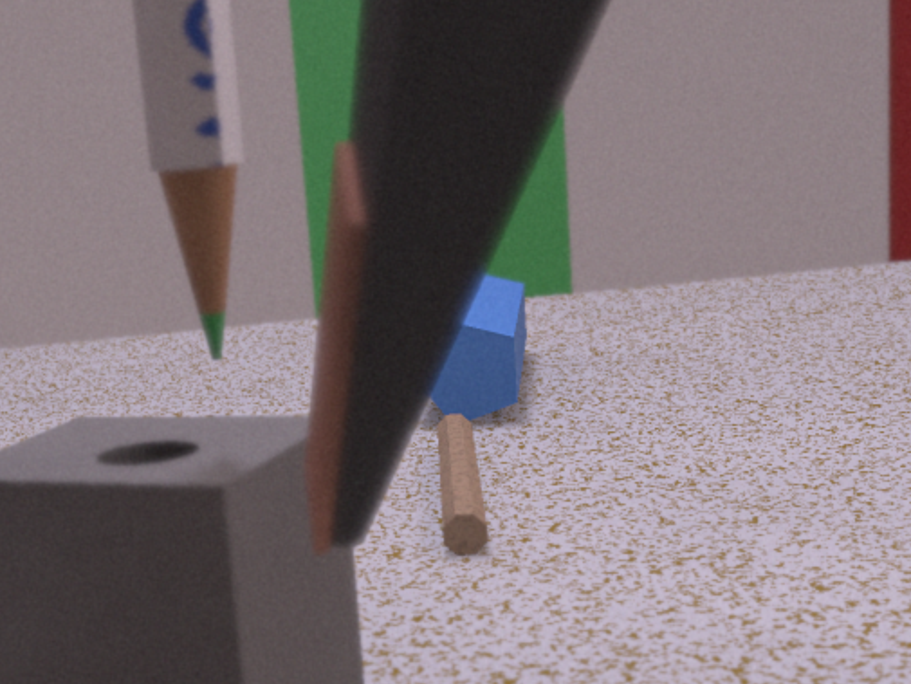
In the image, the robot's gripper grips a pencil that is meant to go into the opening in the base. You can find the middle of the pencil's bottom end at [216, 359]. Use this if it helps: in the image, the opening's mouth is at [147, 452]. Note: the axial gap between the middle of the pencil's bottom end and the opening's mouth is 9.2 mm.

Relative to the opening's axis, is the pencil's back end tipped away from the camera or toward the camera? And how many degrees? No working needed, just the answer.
0°

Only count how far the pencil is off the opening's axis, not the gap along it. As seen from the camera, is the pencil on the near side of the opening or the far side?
near

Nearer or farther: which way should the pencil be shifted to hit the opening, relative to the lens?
Farther

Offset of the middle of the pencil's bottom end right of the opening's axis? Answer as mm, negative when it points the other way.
8.0

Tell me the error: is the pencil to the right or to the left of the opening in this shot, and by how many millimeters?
To the right, 8.0 millimeters
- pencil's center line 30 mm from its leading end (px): [185, 49]
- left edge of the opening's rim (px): [95, 458]
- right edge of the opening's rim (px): [199, 447]
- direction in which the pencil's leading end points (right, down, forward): [0.11, 0.97, 0.23]
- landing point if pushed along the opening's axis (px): [226, 449]
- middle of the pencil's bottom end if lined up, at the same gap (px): [137, 364]
